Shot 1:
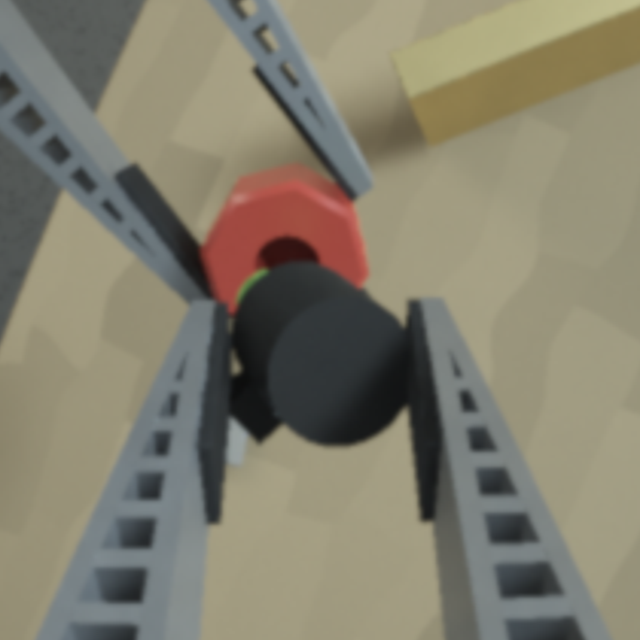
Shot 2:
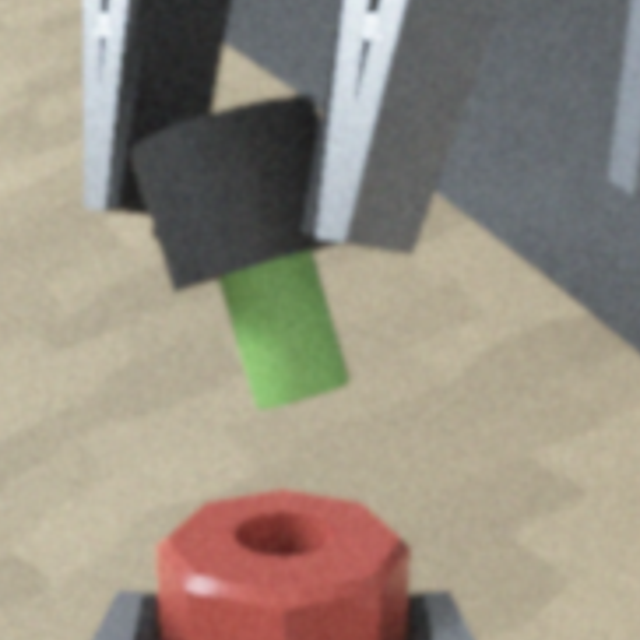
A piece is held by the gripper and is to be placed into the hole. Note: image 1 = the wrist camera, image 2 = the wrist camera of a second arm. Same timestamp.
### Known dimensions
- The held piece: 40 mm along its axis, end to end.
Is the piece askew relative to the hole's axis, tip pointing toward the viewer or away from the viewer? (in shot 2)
Toward
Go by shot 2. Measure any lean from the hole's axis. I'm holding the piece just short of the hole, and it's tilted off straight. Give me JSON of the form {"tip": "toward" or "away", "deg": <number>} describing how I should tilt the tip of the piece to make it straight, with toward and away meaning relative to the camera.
{"tip": "away", "deg": 14}
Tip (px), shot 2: [303, 395]
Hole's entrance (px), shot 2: [283, 533]
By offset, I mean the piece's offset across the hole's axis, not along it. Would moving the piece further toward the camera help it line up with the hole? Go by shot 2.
No
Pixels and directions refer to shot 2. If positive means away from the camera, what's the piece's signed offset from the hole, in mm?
-2.1 mm
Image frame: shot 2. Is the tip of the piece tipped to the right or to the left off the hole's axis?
Right
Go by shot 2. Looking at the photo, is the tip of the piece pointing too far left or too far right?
It's pointing too far right.
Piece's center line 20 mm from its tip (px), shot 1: [302, 334]
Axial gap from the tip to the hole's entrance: 22.7 mm
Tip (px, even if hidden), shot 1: [267, 300]
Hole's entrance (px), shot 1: [287, 268]
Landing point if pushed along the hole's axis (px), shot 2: [302, 539]
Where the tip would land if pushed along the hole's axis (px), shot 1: [271, 268]
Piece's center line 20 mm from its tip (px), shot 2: [263, 259]
